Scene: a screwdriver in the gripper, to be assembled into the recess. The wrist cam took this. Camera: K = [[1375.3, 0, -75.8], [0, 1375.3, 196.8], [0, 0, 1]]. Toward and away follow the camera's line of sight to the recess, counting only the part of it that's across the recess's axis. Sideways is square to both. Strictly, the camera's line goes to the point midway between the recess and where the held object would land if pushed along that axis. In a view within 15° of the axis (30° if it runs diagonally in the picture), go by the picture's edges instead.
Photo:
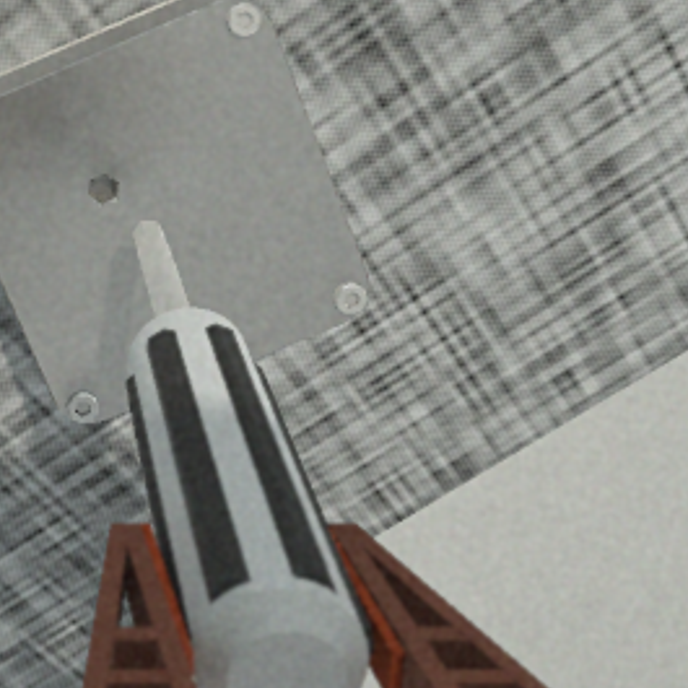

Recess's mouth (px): [103, 190]
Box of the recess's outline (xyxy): [90, 176, 117, 203]
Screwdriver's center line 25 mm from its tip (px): [163, 282]
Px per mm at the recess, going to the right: 4.8
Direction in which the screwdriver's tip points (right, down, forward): [0.05, -0.33, 0.94]
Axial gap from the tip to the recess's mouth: 24.8 mm
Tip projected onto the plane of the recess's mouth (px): [129, 201]
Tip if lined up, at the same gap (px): [120, 220]
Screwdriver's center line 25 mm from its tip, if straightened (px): [170, 270]
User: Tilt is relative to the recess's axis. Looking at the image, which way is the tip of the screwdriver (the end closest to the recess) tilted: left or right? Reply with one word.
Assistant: right
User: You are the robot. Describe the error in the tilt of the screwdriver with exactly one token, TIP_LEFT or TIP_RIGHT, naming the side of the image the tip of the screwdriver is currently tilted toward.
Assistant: TIP_RIGHT
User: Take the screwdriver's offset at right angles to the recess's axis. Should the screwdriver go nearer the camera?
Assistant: Yes
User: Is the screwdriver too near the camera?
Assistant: No
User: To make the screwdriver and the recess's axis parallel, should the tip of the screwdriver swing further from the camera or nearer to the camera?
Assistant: Further
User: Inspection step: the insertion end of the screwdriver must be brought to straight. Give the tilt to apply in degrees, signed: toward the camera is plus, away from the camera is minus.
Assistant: -3°
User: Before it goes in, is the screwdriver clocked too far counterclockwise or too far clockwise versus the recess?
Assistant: clockwise
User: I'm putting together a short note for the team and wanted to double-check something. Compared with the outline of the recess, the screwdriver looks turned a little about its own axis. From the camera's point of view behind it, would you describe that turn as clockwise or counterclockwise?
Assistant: Clockwise
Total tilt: 6 degrees
